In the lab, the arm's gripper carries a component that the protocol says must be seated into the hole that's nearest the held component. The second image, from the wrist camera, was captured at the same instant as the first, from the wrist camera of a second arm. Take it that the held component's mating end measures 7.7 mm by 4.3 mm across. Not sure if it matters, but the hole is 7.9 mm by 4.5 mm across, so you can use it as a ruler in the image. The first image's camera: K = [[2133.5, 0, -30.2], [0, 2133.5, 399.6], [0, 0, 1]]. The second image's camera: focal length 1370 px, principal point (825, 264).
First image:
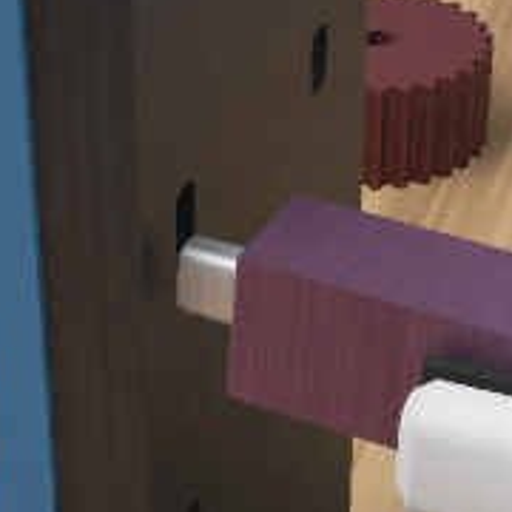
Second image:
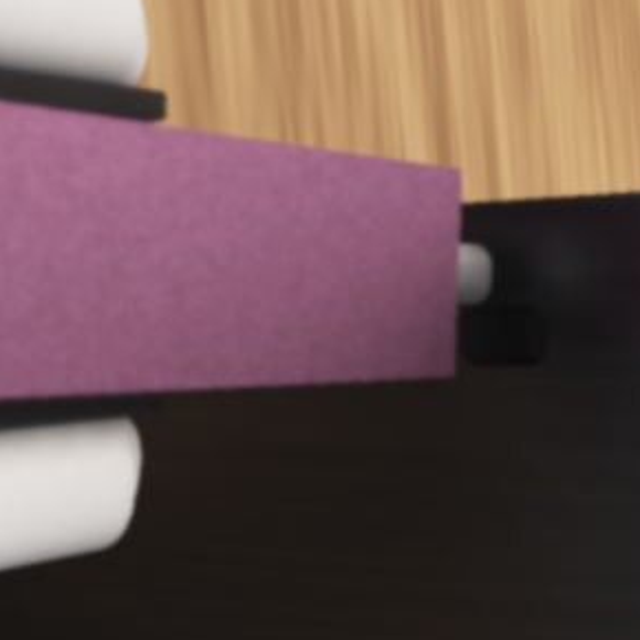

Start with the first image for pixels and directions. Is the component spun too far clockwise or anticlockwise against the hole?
clockwise
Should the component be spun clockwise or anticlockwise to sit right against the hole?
anticlockwise
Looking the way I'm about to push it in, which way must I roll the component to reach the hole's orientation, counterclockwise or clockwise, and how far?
Counterclockwise, 3°.
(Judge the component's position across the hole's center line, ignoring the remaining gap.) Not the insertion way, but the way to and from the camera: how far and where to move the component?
2.2 mm farther from the camera
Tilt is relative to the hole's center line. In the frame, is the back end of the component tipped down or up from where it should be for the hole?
down
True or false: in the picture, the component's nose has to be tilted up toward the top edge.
False
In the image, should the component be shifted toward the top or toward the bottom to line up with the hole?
Toward the top
